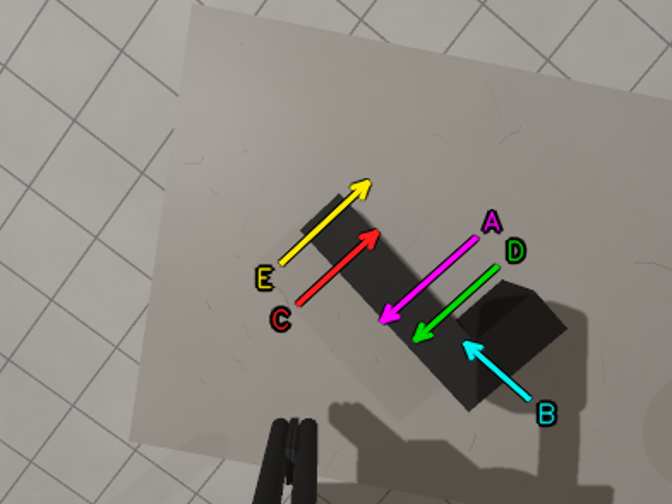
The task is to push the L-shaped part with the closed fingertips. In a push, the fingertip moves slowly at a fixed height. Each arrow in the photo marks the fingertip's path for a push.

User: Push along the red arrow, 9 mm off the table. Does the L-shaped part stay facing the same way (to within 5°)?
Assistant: No.
